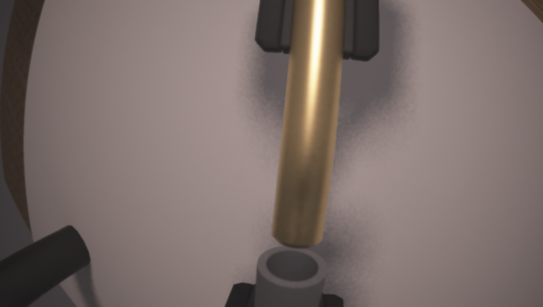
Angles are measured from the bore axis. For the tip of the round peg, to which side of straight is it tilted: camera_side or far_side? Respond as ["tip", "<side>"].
["tip", "camera_side"]
